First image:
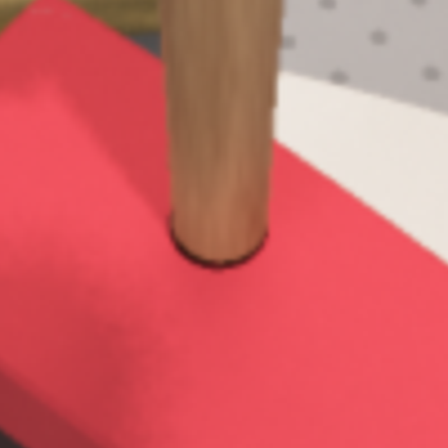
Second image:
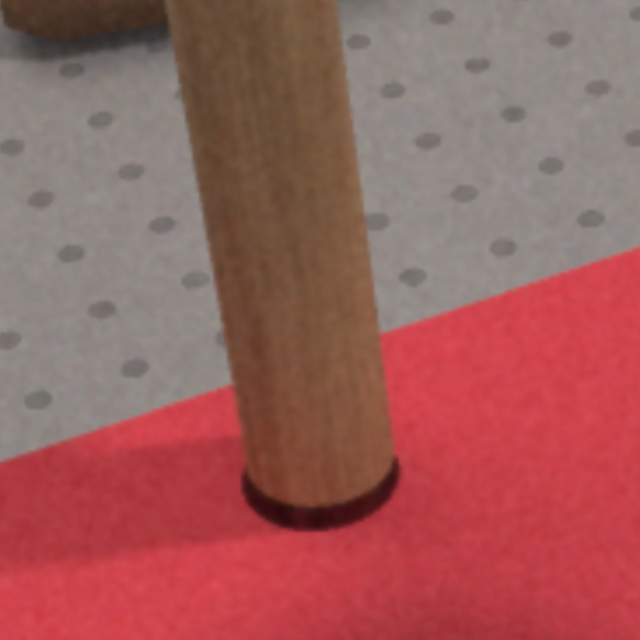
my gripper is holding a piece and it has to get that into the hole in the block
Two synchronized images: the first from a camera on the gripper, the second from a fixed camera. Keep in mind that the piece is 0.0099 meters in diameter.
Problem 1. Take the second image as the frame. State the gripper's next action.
It's lined up and straight, so push it straight in.
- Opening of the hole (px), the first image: (218, 224)
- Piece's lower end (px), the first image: (220, 218)
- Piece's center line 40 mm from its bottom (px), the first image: (221, 16)
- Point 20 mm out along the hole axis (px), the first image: (218, 137)
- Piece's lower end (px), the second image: (320, 454)
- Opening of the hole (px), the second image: (320, 476)
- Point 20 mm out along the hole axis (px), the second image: (284, 244)
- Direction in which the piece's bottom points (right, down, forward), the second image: [0.02, 0.69, 0.72]
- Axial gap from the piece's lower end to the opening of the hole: 1.9 mm
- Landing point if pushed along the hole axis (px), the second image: (323, 474)
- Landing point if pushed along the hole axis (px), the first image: (220, 225)
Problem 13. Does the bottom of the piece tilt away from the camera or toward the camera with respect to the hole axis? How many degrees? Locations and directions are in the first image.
0 deg
